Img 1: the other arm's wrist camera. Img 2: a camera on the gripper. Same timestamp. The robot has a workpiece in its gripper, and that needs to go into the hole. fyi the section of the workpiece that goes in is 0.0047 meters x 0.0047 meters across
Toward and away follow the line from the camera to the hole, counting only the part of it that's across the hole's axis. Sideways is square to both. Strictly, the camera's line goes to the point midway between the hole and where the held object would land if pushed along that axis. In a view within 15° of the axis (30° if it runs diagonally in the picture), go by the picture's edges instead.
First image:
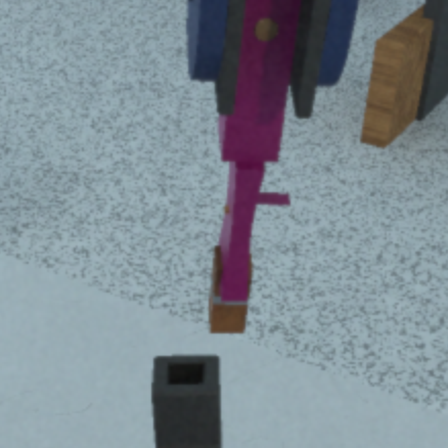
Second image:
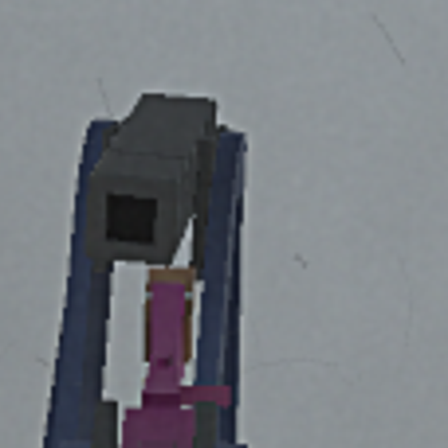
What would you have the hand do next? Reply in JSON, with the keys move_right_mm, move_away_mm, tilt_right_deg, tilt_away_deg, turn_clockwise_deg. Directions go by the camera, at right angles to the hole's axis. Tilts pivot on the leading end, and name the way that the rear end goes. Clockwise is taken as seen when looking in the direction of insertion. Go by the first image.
{"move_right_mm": -5.9, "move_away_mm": 3.6, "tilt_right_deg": -6, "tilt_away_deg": 11, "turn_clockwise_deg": 3}
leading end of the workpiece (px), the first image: (225, 322)
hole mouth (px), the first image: (186, 372)
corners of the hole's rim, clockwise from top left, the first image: (169, 363), (203, 362), (203, 382), (168, 383)
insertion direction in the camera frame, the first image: [0.02, 0.81, 0.59]
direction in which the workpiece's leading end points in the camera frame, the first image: [-0.09, 0.69, 0.72]
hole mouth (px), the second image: (130, 220)
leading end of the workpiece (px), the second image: (170, 286)
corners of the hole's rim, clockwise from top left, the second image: (108, 195), (155, 200), (152, 244), (106, 240)
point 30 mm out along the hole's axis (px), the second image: (85, 305)
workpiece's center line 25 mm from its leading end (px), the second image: (162, 416)
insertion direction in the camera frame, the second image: [0.12, -0.24, 0.96]
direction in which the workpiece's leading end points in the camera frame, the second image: [0.02, -0.42, 0.91]
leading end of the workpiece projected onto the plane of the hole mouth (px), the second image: (183, 256)
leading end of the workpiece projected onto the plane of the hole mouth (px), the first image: (227, 386)
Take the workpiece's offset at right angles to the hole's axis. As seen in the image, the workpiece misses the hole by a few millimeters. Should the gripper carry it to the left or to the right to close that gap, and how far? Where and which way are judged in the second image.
To the left, 6.8 mm
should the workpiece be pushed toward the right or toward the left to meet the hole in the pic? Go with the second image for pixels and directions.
toward the left
